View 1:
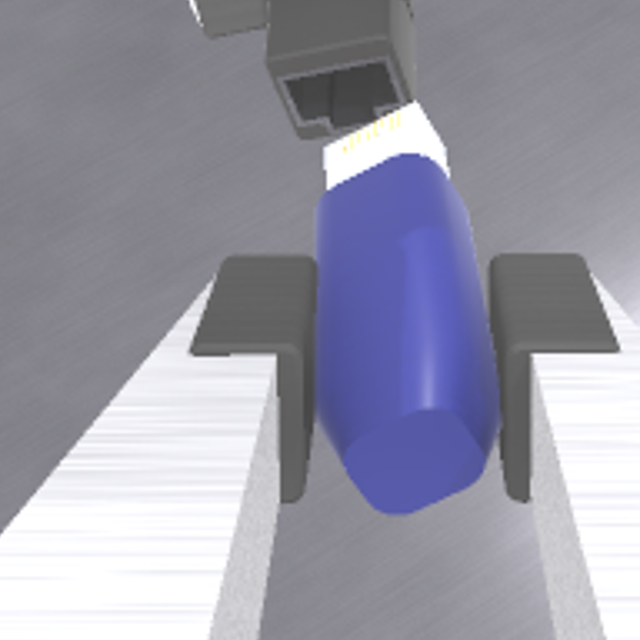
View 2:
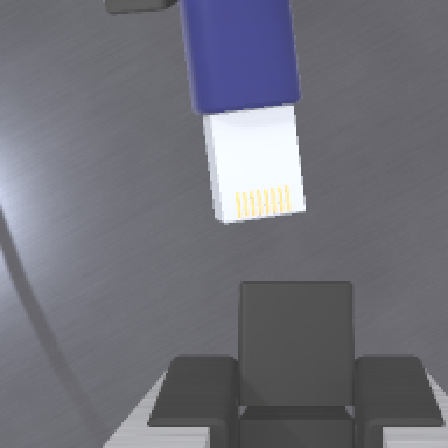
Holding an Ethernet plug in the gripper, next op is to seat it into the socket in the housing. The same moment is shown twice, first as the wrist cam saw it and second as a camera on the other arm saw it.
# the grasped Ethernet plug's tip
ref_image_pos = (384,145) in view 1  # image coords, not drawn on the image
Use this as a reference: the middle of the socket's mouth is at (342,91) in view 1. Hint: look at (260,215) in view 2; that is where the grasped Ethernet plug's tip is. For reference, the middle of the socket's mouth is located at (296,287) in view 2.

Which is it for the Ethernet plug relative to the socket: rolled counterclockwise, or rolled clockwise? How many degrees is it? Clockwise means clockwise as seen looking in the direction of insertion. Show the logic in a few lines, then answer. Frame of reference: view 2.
Across its tip, its midline runs from (219,221) to (299,210)
Matched to the socket, that would run from (219,220) to (301,211)
So it's rolled about 14° counterclockwise
So: 14° counterclockwise

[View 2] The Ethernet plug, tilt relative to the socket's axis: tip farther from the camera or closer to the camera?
Farther

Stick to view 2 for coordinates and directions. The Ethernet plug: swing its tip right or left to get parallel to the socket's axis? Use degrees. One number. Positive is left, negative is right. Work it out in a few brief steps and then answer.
Tip at (260,215)
20 mm back along its center line: (242,72)
If it were straight, that would be at (261,78)
The difference has a component of 17.3 px left
At about 7.09 px/mm, that's 17.3 / 7.09 = 2.4 mm
Its back end leans asin(2.4 / 20) = 7° that way, so its tip points right
So: 7
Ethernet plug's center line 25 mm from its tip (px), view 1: (396,267)
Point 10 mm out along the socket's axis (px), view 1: (341,153)
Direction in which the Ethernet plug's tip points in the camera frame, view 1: [-0.04, -0.42, 0.91]
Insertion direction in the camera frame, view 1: [-0.01, -0.68, 0.73]
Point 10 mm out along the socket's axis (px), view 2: (296,215)
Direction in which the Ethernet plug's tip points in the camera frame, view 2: [0.12, 0.99, 0.11]
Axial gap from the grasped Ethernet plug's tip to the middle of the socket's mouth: 10.0 mm
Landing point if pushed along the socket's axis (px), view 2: (259,287)
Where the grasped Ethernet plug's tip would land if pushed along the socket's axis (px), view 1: (384,84)

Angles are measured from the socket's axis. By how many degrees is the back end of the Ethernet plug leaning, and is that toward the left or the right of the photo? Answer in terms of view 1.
2°, toward the right.

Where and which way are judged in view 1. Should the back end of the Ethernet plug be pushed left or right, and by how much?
Left, 2°

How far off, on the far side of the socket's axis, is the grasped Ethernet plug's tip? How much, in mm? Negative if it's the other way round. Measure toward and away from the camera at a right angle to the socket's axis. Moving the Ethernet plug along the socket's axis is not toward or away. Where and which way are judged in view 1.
-1.3

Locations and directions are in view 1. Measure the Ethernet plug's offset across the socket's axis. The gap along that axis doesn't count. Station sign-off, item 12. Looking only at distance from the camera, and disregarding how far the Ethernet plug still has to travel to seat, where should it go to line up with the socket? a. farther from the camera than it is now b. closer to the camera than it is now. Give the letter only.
a

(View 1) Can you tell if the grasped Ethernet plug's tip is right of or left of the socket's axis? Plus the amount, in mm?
4.9 mm right

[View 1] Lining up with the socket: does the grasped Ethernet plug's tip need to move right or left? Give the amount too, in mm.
4.9 mm left
